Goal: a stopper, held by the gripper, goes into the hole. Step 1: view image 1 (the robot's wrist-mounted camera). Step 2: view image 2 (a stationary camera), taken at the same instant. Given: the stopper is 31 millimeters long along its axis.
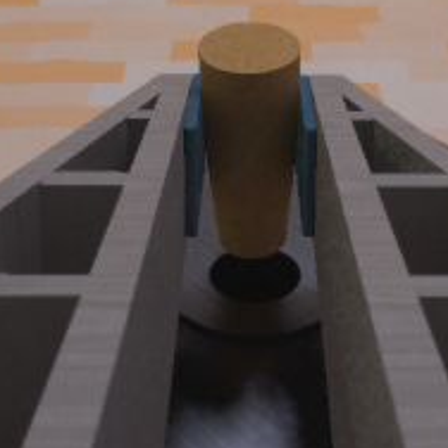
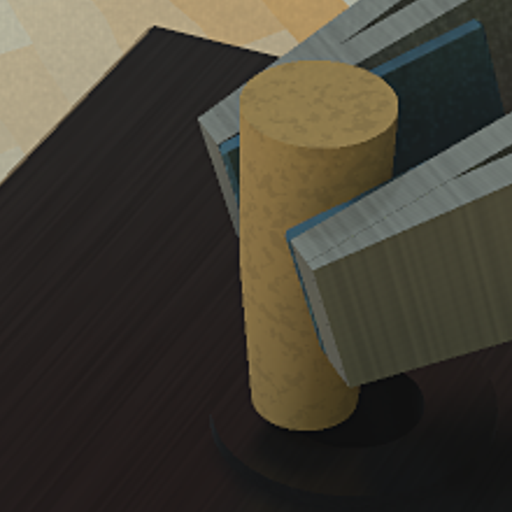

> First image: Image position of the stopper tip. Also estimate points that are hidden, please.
[252, 237]

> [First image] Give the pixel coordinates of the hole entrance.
[255, 273]

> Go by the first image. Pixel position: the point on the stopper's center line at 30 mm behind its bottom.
[249, 52]

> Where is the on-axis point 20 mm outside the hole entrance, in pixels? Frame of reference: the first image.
[256, 153]

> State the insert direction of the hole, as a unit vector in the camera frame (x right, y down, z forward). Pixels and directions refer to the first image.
[-0.01, 0.84, 0.54]

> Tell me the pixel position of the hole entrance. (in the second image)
[353, 403]

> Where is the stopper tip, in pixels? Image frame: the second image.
[304, 397]

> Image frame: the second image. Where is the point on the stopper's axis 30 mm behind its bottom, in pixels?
[318, 111]

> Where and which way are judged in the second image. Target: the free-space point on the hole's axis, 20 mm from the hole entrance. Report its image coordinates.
[356, 220]

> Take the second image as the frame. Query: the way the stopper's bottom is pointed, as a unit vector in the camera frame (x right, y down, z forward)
[-0.01, 0.74, 0.68]

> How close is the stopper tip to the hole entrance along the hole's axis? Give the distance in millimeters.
2.6 mm

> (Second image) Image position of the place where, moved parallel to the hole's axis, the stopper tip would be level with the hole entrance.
[304, 420]

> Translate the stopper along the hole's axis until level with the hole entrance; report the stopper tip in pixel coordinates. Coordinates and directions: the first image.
[252, 252]

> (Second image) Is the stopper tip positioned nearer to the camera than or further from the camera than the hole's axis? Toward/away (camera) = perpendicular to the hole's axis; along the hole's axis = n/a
Nearer

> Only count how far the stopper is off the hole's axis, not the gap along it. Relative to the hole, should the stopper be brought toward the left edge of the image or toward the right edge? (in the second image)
It should be brought toward the right edge.

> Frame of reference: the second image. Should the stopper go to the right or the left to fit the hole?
It should go to the right.

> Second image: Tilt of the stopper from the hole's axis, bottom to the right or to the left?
Left

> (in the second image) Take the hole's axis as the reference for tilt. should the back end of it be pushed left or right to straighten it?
left

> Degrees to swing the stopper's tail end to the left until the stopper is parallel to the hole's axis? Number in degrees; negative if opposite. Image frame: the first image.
-1

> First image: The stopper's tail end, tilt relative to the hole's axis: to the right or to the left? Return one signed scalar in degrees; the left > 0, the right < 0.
1

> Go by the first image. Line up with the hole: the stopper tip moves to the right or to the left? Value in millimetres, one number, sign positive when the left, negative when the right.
-0.4

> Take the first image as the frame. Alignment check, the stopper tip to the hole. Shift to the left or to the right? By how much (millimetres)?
Right, 0.4 mm
